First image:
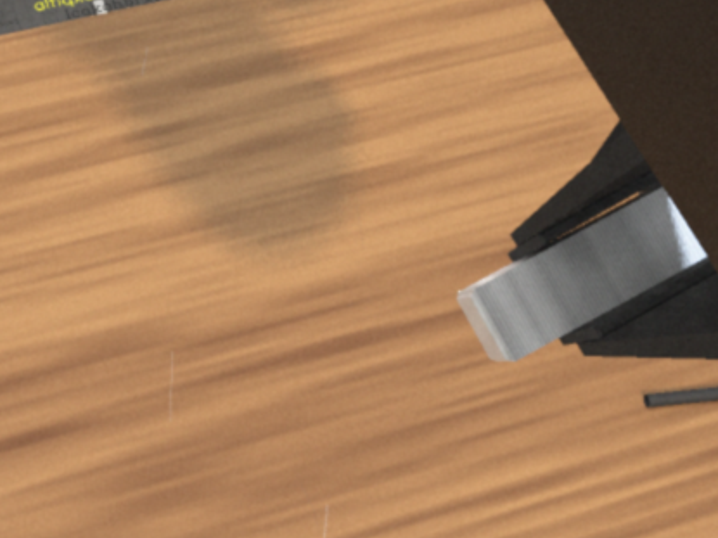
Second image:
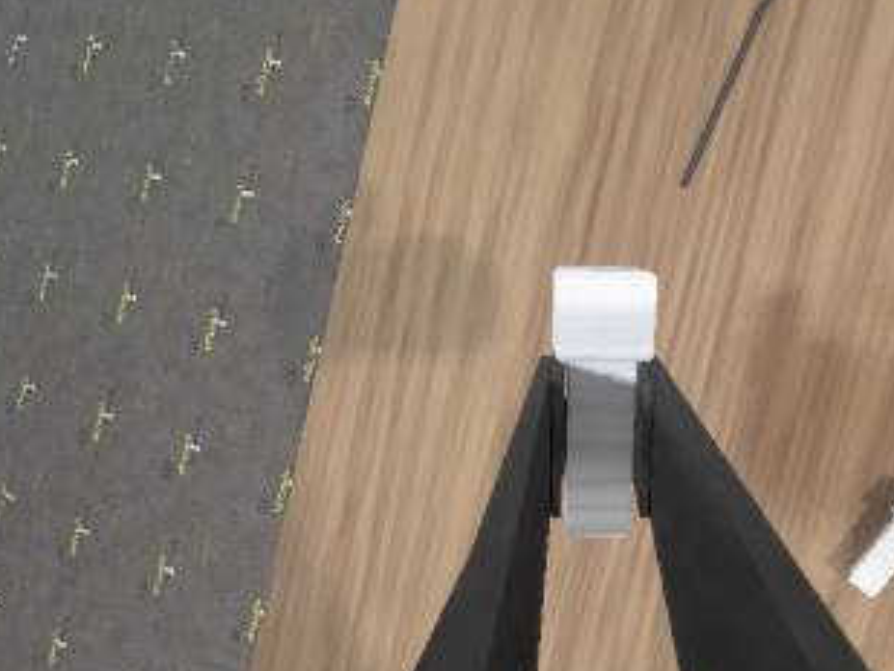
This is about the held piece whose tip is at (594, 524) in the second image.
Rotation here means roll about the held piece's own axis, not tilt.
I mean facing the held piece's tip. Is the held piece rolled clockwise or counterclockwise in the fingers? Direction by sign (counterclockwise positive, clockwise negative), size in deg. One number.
-3.8
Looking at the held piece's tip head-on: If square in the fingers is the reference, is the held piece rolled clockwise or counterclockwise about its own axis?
clockwise
